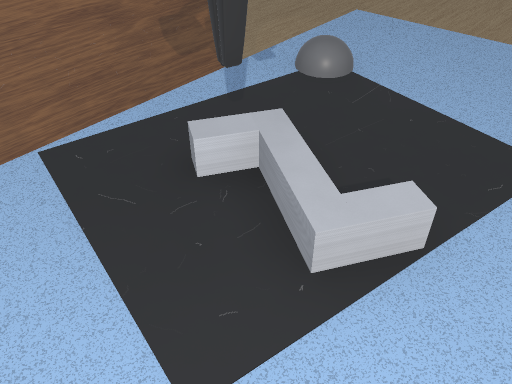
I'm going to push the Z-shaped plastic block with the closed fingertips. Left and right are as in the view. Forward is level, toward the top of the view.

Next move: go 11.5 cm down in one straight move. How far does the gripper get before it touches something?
About 10.6 cm
